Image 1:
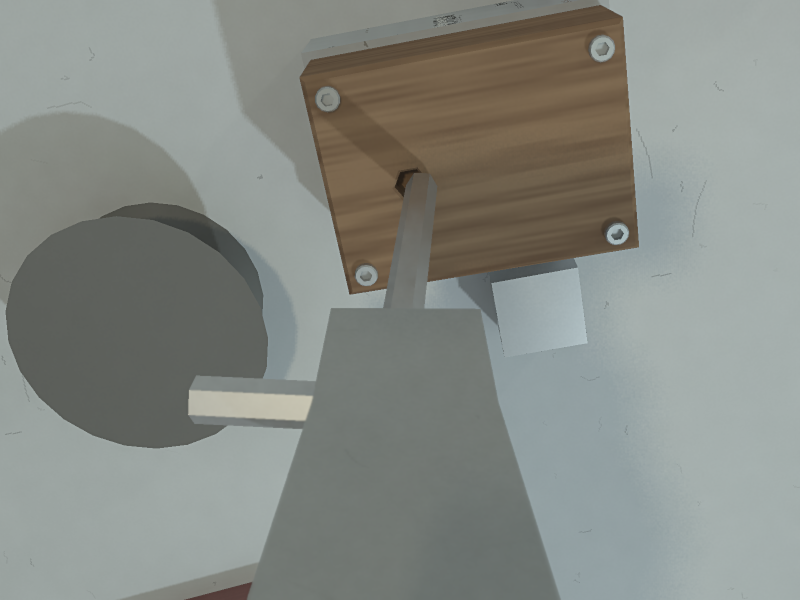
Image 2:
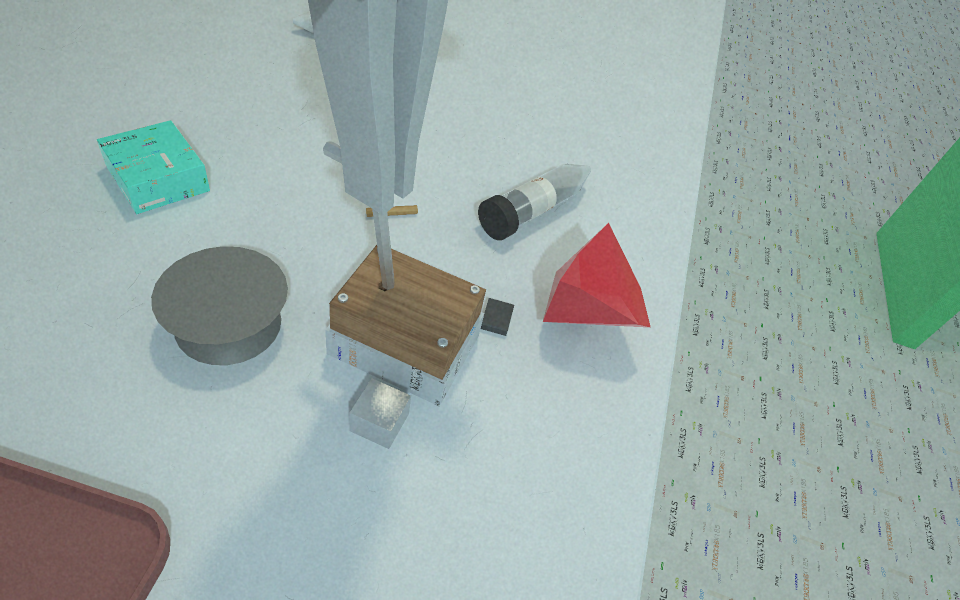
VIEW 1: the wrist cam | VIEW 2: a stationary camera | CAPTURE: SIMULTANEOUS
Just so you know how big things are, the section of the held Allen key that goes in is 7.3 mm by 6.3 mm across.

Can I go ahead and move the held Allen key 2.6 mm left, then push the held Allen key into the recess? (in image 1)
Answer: Not yet. Swing the held Allen key's back end 4 deg right and 6 deg toward the camera, pivoting on its tip. Twist it 11 deg counterclockwise, as seen from its back end. Then make that move, and slide it straight in.

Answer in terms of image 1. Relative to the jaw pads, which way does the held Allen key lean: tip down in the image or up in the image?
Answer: Up
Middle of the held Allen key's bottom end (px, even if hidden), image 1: (421, 185)
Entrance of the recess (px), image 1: (410, 184)
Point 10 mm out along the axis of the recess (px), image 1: (410, 198)
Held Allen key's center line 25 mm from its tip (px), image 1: (414, 232)
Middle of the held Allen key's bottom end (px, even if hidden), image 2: (388, 285)
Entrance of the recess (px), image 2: (384, 285)
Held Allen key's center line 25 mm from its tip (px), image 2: (385, 256)
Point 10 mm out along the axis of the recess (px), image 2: (385, 273)
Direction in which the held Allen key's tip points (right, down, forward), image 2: [-0.03, 0.61, 0.79]
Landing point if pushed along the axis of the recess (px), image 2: (388, 287)
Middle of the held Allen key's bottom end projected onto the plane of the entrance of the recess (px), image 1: (421, 183)
